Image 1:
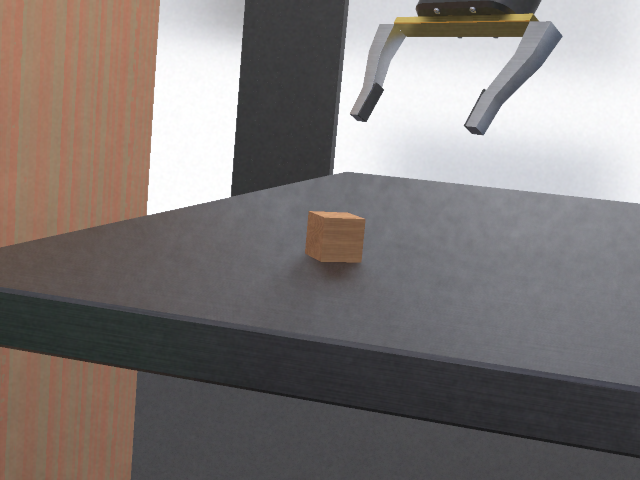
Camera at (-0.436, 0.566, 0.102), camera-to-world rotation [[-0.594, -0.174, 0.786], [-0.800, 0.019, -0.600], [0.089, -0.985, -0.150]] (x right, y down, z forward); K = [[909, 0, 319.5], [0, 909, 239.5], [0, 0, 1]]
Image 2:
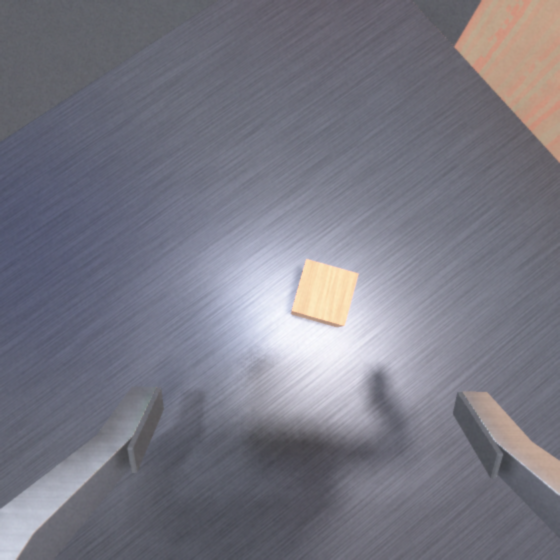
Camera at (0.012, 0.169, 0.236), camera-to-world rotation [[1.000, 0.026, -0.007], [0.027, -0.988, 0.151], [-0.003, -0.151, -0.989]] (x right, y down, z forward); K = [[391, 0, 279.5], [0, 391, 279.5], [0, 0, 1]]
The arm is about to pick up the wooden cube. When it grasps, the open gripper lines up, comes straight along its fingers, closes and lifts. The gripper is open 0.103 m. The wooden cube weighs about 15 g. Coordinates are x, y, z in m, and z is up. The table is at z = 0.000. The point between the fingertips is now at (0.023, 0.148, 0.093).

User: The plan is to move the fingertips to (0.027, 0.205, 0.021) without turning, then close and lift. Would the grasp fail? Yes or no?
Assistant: No

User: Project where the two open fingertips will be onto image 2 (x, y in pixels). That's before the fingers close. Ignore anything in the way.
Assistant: (217, 274) and (401, 276)
